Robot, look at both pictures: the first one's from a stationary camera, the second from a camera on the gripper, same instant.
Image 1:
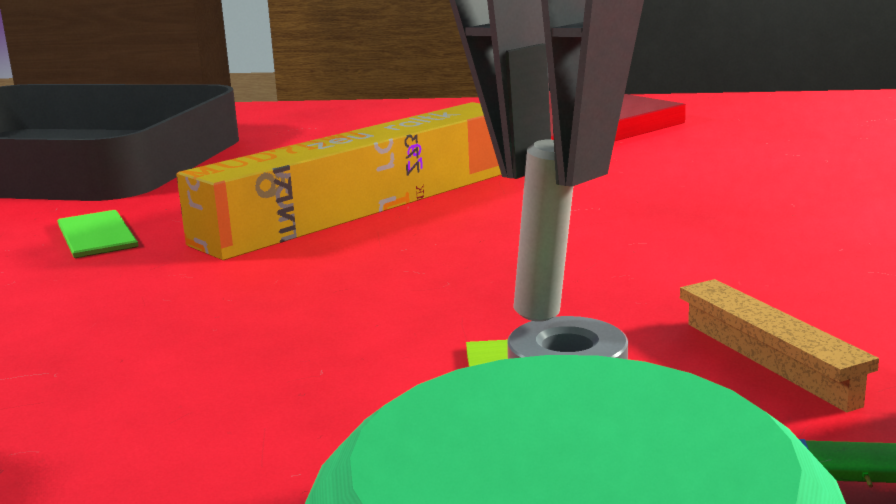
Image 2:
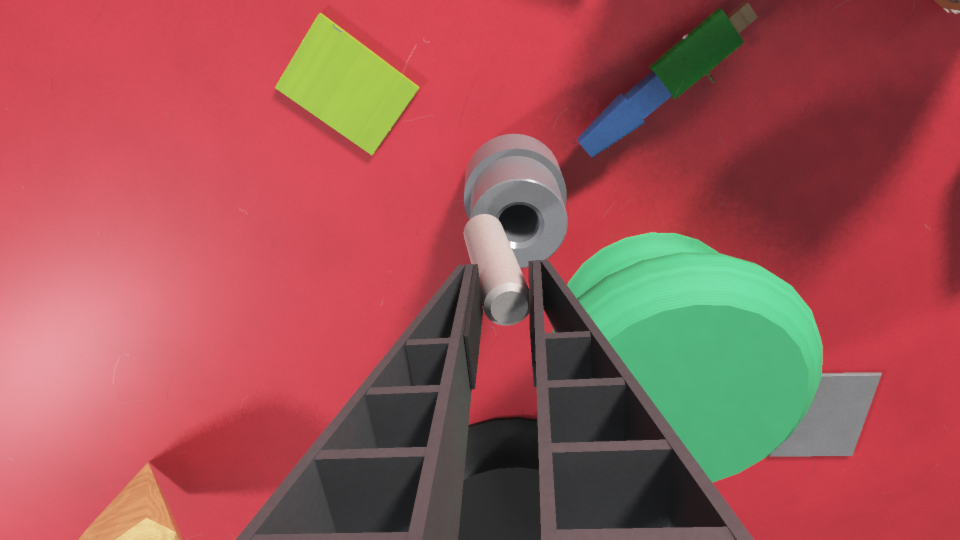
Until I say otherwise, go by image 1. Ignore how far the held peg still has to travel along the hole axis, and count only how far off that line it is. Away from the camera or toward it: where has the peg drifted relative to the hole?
Away from it
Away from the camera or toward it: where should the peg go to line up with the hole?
Toward it
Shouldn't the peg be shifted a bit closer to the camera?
Yes
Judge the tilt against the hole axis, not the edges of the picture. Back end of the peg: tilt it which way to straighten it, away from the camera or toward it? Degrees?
Away from the camera, 5°
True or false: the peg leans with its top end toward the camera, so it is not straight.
True
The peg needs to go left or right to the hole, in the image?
Right
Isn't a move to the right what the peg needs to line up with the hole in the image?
Yes
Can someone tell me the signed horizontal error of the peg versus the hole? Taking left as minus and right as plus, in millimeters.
-6 mm
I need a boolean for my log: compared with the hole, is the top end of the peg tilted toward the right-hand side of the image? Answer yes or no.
yes
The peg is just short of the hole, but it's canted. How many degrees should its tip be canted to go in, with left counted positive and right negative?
-6°
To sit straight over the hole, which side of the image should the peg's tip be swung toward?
Right
